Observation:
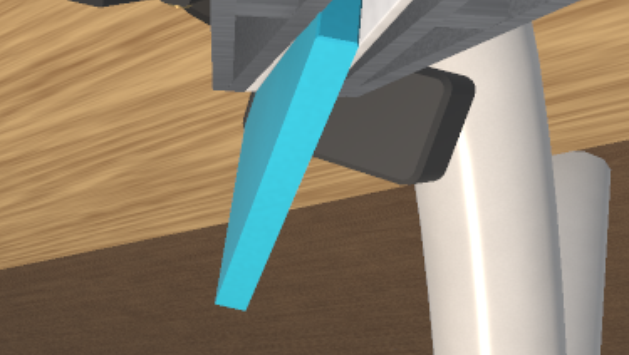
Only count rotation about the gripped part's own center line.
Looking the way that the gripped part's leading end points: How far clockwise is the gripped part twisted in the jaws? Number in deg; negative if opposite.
+15
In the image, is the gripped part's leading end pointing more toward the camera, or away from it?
away
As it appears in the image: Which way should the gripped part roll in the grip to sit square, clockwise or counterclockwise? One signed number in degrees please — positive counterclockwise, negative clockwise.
+15
